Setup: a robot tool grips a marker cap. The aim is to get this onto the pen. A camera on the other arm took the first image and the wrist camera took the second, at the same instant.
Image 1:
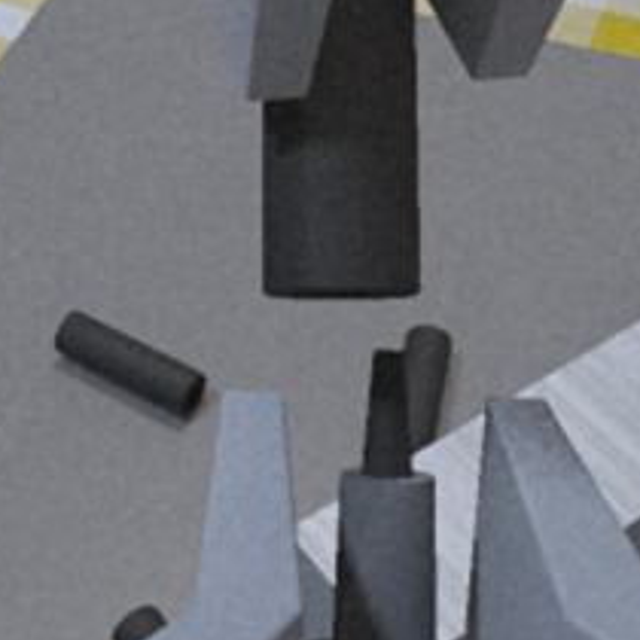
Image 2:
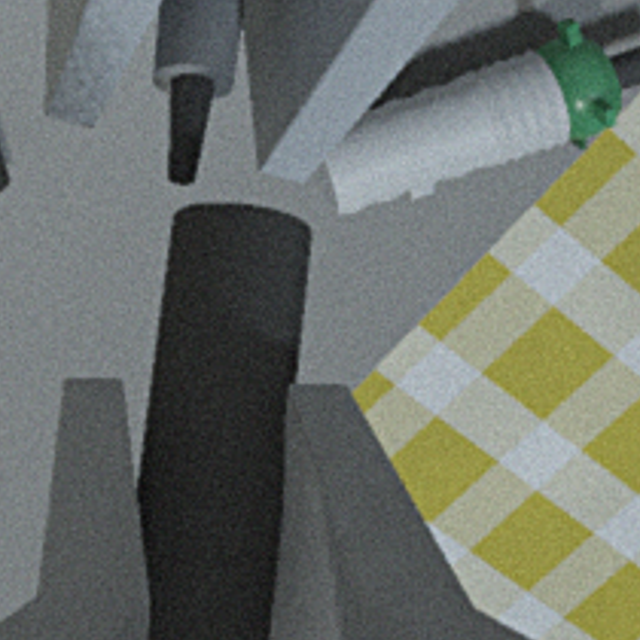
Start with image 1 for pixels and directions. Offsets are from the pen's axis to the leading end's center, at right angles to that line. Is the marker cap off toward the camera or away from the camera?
toward the camera

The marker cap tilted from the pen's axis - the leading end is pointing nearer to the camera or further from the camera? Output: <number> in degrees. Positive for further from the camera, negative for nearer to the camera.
-5

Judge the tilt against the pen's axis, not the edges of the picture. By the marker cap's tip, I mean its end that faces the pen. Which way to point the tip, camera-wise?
Away from the camera.
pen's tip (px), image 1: [389, 350]
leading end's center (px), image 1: [341, 296]
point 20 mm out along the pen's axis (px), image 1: [393, 63]
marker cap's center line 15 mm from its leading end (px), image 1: [338, 75]
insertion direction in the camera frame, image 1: [-0.02, 1.00, -0.03]
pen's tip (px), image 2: [181, 180]
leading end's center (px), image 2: [242, 221]
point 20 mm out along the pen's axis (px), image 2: [152, 429]
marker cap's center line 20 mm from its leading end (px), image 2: [210, 487]
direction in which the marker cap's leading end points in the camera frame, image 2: [0.17, -0.94, 0.28]
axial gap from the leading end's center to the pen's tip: 3.9 mm
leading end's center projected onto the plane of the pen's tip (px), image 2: [247, 174]
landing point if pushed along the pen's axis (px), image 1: [340, 354]

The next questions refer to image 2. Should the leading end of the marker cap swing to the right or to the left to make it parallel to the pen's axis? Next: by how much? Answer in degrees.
1° left
